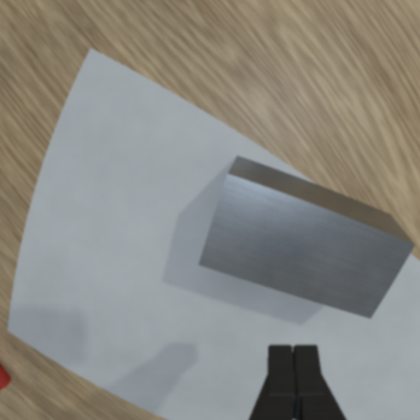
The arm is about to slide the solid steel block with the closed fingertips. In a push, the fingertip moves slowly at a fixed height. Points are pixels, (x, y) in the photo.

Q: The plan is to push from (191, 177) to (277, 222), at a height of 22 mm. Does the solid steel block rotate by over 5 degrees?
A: No
